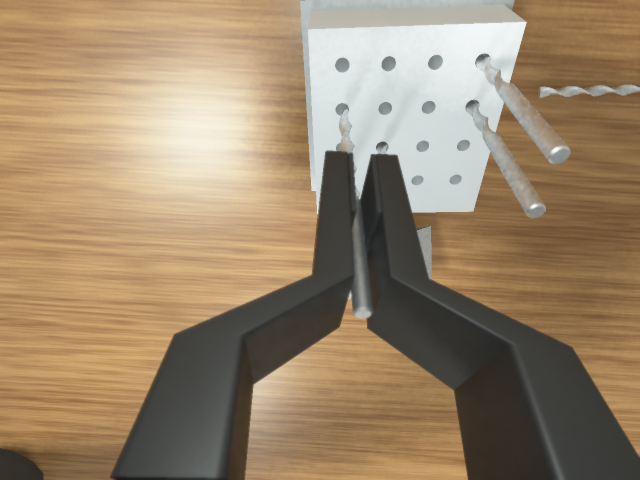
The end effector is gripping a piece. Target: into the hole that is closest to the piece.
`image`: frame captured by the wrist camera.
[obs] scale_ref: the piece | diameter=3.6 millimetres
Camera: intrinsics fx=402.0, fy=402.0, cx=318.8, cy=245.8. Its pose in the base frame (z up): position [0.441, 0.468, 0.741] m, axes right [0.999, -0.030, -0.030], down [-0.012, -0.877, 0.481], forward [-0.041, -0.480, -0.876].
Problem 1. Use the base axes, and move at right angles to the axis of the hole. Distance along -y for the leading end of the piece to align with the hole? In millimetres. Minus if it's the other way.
-0.3
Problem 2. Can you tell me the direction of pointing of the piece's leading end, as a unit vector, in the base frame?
[-0.03, 0.36, -0.93]
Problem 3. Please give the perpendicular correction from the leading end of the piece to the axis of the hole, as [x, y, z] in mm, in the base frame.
[-0.6, 0.3, 0.1]
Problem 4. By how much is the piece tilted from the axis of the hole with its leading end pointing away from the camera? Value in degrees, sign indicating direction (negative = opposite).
-7
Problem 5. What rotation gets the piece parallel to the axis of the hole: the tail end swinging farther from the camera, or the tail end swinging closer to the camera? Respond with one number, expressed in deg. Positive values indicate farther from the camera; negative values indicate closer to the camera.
-7
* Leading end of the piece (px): (344,114)
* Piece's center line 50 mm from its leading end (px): (357,254)
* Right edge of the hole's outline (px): (348,109)
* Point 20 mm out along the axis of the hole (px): (343,144)
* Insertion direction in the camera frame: [0.02, -0.68, 0.73]
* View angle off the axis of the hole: 24 degrees
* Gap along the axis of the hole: 2.5 mm
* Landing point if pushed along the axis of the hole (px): (344,110)
